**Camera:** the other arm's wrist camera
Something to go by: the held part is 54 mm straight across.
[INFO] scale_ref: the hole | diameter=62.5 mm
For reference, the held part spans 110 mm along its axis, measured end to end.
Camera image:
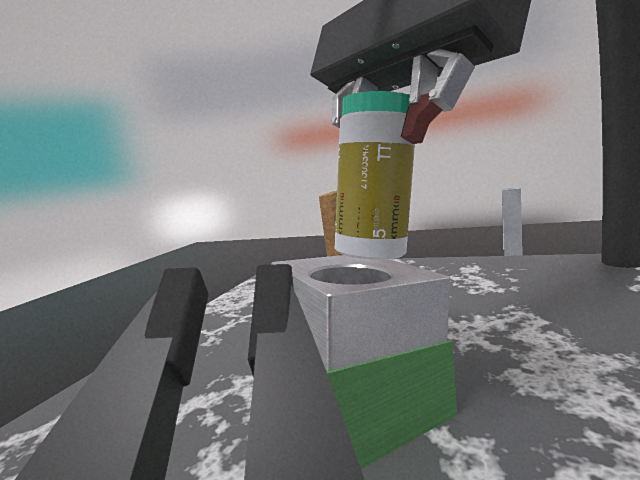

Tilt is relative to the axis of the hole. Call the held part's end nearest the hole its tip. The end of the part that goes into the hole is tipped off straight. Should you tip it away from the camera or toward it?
toward

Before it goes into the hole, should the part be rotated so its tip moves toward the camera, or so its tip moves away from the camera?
It should be rotated so its tip moves toward the camera.

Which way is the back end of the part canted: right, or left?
It's canted right.

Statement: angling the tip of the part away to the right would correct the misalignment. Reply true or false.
true

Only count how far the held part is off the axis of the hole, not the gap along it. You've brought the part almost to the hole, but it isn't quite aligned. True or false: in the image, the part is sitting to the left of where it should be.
False

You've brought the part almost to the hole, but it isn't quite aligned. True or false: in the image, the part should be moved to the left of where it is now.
True
